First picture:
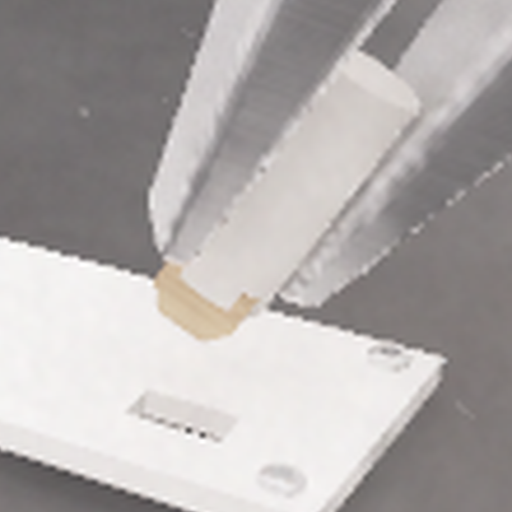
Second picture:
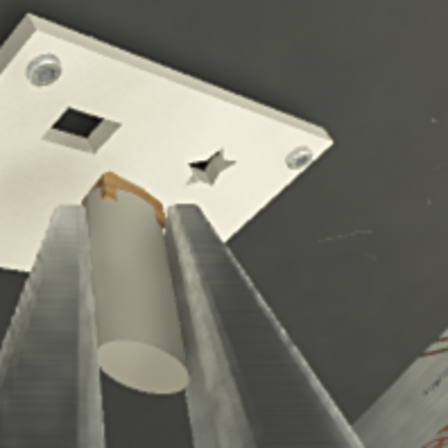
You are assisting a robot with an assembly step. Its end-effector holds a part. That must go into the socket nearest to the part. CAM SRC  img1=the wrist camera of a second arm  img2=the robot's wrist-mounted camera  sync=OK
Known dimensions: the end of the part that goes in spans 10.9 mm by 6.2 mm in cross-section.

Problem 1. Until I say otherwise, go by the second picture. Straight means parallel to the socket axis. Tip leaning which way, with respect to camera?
Away from the camera.
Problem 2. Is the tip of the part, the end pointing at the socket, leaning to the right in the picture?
Yes
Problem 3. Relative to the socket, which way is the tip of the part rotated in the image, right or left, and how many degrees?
Right, 11.4 degrees
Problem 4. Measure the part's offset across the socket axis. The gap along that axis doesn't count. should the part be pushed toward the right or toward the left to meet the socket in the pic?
toward the left
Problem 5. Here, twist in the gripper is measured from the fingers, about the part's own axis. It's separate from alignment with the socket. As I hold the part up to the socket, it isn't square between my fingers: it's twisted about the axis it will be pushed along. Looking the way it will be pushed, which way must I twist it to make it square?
Counterclockwise
